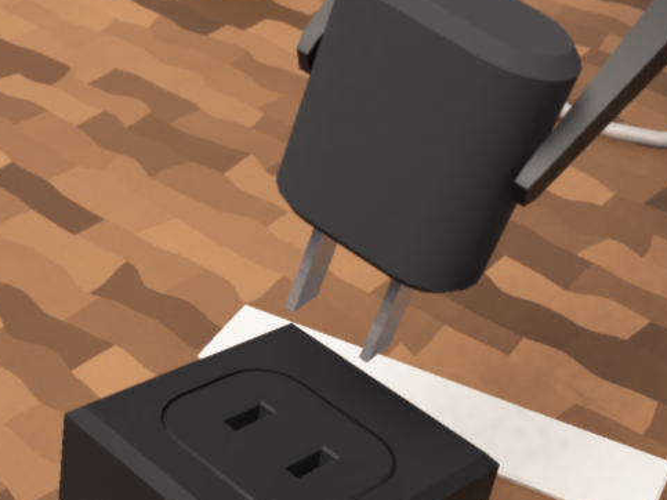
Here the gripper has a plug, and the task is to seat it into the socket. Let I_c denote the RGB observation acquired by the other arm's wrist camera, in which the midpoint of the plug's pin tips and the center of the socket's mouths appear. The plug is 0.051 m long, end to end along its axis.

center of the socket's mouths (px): [279, 437]
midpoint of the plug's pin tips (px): [336, 327]
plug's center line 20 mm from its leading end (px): [382, 213]
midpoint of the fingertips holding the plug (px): [408, 126]
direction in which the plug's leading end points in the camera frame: [-0.31, 0.74, 0.60]
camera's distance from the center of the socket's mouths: 17.2 cm
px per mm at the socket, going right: 7.1
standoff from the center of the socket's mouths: 15.9 mm
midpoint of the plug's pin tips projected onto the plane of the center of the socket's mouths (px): [318, 418]
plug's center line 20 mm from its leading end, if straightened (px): [363, 199]

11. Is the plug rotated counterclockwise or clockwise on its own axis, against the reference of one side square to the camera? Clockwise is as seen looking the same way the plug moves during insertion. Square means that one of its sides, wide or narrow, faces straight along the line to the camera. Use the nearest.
clockwise

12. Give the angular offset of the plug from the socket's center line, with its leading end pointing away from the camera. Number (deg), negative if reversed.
7

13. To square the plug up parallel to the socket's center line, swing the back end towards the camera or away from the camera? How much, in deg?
7° away

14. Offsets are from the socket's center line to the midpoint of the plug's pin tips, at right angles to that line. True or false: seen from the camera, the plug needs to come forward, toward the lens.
True

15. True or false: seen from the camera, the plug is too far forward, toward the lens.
False

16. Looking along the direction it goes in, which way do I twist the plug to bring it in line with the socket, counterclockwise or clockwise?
Twist it 12° clockwise.

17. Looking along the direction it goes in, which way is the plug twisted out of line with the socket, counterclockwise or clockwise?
It's twisted 12° counterclockwise out of line.

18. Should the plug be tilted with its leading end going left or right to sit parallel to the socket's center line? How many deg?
8° right
